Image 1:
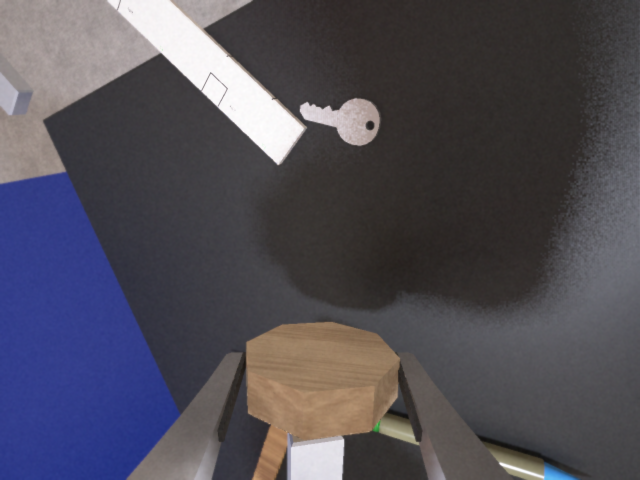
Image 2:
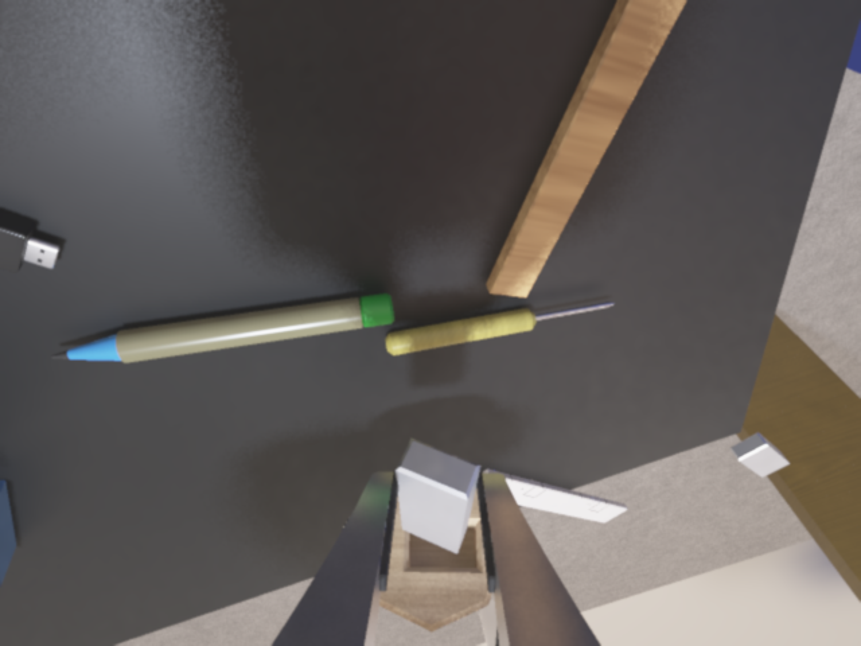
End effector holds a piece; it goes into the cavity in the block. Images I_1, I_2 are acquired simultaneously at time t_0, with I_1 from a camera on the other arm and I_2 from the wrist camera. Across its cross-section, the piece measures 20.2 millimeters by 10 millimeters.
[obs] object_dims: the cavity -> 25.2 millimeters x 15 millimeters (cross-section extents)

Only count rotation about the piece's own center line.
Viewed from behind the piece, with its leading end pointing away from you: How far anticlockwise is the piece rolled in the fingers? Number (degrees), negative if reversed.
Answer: -22.1
